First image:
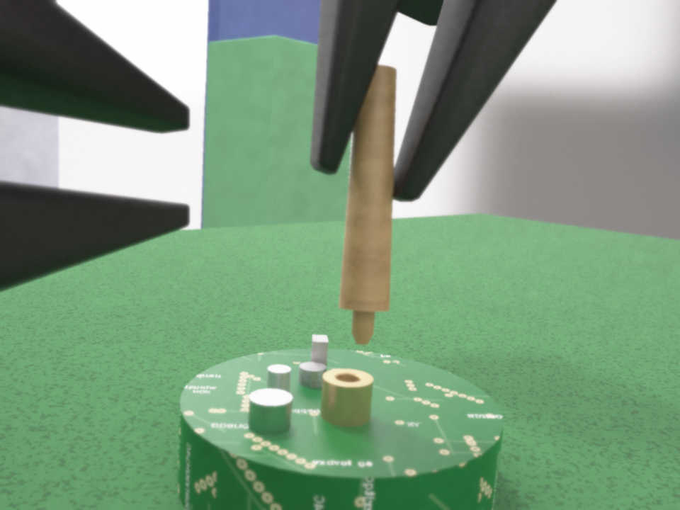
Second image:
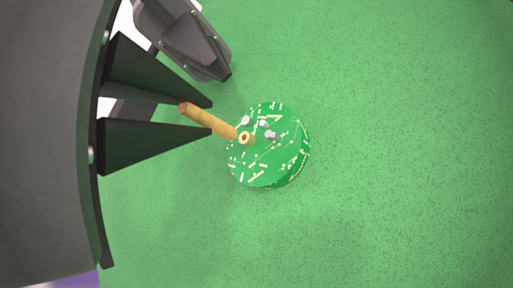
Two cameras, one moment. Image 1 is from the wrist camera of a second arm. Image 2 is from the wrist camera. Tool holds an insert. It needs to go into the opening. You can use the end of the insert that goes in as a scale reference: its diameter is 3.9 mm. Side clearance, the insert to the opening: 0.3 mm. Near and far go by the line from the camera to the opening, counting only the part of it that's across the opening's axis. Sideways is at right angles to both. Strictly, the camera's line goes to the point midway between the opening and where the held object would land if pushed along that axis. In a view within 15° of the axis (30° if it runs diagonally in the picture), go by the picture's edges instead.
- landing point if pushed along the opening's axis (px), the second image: (242, 140)
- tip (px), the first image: (361, 343)
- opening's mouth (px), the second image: (243, 137)
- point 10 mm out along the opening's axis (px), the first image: (351, 323)
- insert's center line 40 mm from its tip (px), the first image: (374, 116)
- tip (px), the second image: (236, 137)
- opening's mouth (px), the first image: (348, 377)
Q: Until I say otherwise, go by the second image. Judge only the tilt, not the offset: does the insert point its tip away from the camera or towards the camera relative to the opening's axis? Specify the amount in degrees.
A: away, 8 degrees
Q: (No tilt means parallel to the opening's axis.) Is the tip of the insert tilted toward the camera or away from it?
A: away
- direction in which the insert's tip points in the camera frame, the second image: [0.45, 0.27, 0.85]
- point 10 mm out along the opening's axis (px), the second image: (234, 132)
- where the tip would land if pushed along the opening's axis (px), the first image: (359, 379)
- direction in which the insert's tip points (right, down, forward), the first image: [-0.06, 1.00, 0.02]
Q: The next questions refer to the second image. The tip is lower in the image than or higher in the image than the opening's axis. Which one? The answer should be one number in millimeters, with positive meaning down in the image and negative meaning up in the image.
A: 2
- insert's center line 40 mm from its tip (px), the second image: (193, 113)
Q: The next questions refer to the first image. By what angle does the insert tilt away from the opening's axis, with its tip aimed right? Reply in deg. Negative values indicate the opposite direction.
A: 1
